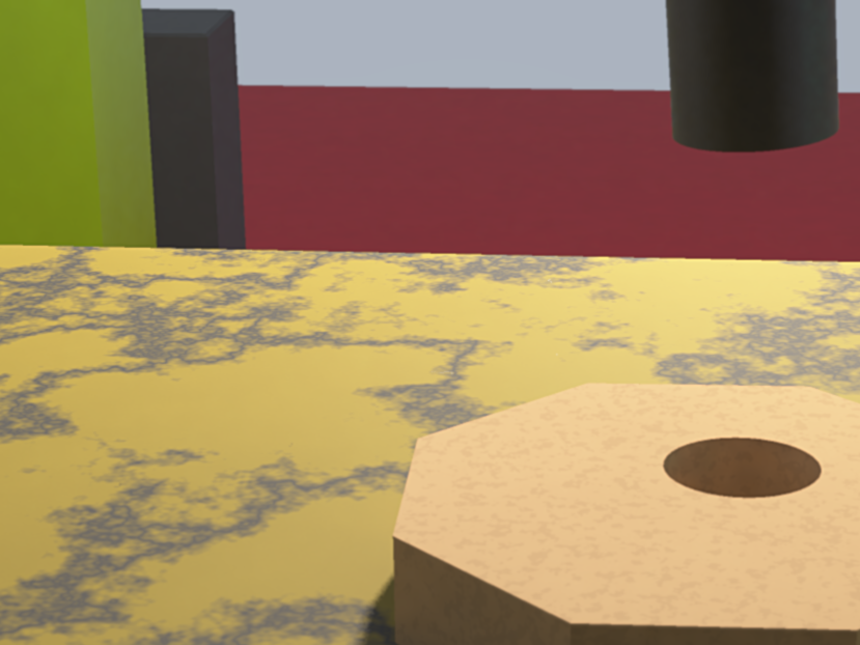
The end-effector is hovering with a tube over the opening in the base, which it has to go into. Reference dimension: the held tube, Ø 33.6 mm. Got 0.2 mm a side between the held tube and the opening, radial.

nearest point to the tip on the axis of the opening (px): [753, 129]

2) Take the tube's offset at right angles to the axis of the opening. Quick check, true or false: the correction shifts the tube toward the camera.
False

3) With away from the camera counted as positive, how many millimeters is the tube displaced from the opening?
-1.5 mm
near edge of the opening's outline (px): [740, 497]
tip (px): [755, 131]

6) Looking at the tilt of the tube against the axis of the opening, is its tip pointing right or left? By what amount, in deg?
4.1 degrees right
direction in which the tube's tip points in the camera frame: [0.08, 0.94, 0.34]
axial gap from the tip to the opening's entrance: 74.3 mm
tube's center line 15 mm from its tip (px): [752, 58]
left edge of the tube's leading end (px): [672, 135]
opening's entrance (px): [742, 466]
